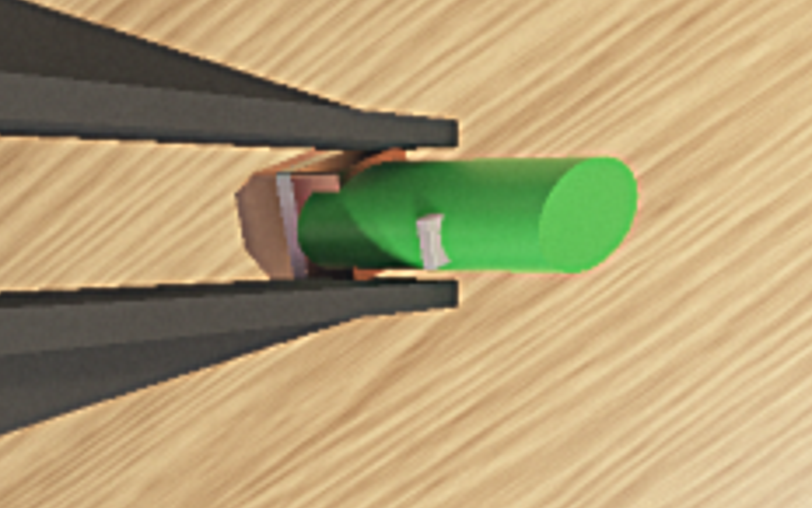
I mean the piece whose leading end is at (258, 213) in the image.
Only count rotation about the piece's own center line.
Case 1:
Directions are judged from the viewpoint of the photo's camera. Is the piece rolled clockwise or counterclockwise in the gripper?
counterclockwise

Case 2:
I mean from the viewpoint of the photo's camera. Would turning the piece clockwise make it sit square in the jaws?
yes

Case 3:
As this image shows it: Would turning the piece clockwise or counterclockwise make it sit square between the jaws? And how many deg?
clockwise, 15.3°

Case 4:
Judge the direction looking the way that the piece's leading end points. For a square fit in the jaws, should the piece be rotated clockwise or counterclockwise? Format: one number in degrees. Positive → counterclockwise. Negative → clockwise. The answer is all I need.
-15.3
